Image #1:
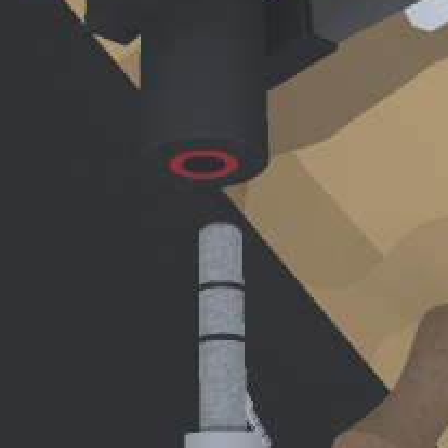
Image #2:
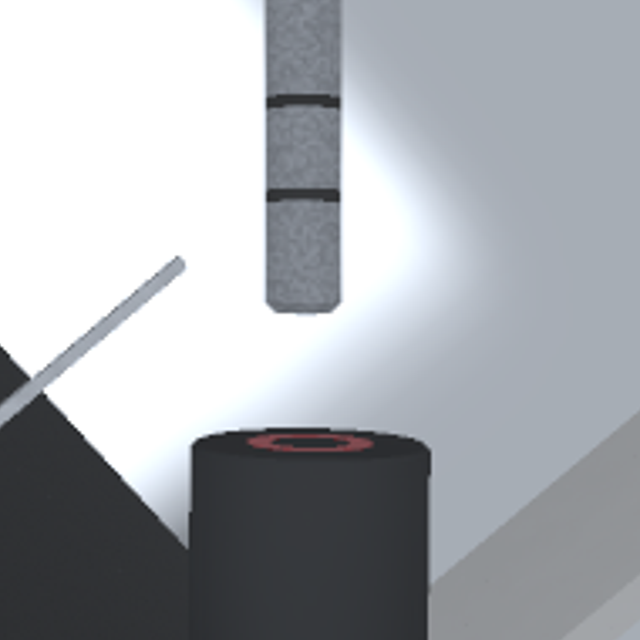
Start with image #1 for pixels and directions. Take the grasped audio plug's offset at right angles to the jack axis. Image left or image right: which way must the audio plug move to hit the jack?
Image left

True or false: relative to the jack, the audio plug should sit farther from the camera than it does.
True
